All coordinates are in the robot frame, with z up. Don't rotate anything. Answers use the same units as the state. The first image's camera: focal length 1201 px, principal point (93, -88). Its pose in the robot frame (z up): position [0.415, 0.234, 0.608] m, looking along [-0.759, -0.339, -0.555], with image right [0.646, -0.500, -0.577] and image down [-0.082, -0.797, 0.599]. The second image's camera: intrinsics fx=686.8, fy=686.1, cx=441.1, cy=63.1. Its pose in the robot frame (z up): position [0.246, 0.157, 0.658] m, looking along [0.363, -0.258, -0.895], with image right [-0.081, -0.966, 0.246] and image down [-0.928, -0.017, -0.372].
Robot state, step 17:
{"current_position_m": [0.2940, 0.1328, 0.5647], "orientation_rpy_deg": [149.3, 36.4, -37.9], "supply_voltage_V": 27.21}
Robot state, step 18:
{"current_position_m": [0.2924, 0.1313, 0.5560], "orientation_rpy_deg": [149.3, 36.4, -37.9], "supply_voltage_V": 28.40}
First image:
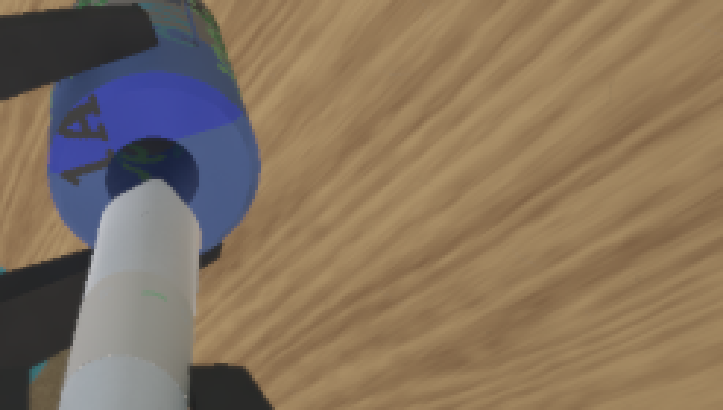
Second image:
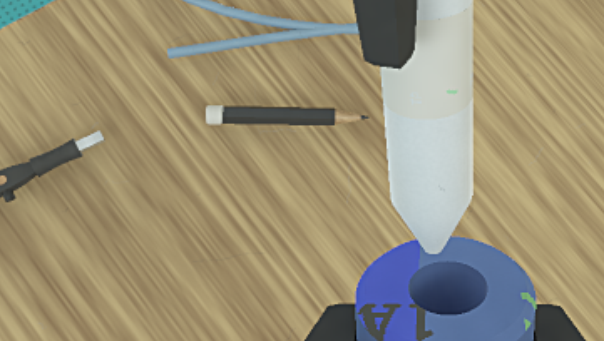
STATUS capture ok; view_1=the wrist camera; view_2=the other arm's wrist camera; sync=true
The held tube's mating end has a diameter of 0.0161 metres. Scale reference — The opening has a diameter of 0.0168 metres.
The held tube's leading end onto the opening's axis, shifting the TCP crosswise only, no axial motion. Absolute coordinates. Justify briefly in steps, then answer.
Now at [0.2924, 0.1313, 0.5560]
Move by [-0.0009, -0.0028, 0.0013]
x: 0.2924 - 0.0009 = 0.2915
y: 0.1313 - 0.0028 = 0.1285
z: 0.5560 + 0.0013 = 0.5573
So: [0.2915, 0.1285, 0.5573]
